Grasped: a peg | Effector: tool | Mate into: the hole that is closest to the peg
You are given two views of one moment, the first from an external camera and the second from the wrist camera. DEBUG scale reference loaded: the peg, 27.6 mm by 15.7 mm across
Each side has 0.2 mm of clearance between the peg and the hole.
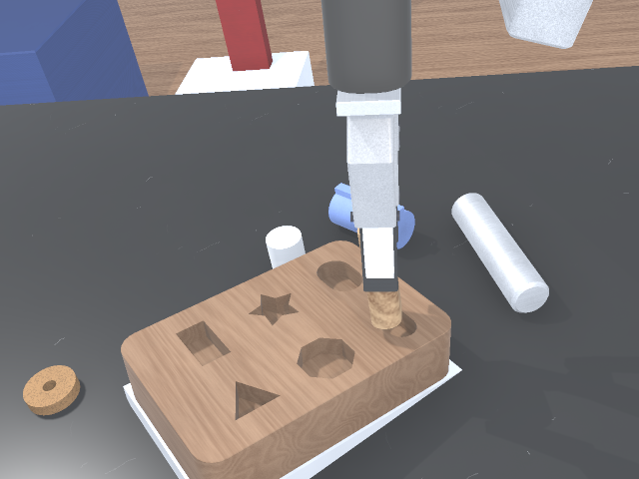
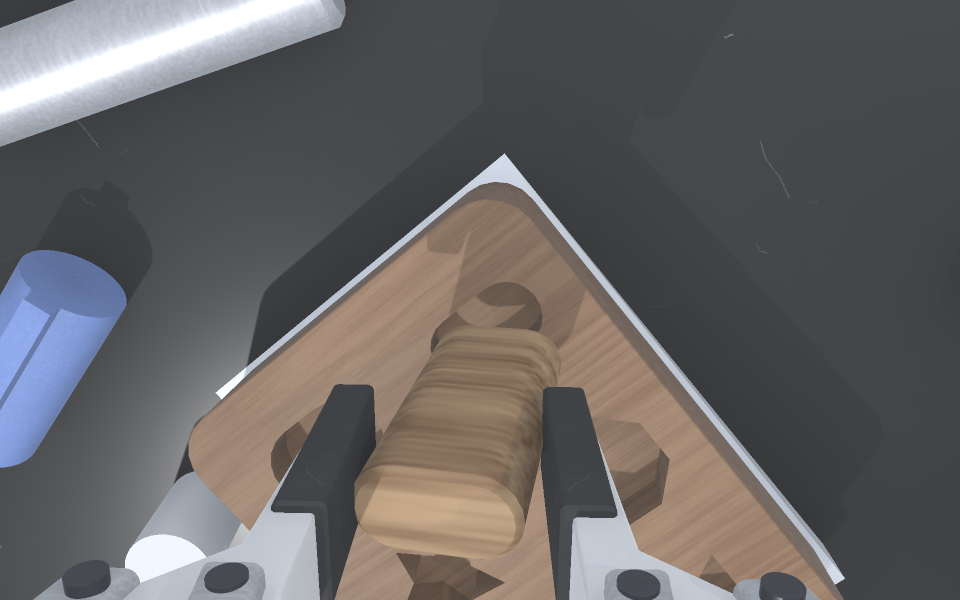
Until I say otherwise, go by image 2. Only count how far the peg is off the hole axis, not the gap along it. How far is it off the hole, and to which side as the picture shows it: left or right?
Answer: 3.9 mm to the right

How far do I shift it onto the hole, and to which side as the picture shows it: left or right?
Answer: 3.9 mm to the left

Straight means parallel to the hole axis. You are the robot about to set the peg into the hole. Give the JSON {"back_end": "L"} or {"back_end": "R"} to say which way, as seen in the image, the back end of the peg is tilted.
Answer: {"back_end": "L"}

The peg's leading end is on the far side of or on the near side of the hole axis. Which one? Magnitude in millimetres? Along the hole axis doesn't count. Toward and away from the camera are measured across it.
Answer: Far side, 3.0 mm

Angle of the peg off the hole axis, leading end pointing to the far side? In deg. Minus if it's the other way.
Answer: -7.6

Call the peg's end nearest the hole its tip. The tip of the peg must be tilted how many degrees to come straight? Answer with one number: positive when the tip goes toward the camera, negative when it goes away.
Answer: -7.6°

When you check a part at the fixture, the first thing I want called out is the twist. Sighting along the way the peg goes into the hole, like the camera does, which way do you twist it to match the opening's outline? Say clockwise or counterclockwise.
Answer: counterclockwise
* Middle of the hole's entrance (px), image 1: (394, 320)
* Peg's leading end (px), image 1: (387, 315)
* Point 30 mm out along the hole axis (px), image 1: (394, 276)
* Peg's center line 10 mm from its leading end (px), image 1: (384, 299)
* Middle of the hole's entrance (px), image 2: (485, 332)
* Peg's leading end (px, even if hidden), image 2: (498, 357)
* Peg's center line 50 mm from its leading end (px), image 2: (443, 494)
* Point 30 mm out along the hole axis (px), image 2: (474, 380)
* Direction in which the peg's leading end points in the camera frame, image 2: [0.20, -0.36, 0.91]
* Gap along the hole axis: 6.4 mm
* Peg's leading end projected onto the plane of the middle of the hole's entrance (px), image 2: (500, 348)
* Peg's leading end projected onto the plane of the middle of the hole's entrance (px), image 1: (387, 324)

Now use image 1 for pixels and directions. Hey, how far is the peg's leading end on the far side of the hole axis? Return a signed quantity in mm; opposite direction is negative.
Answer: -3.3
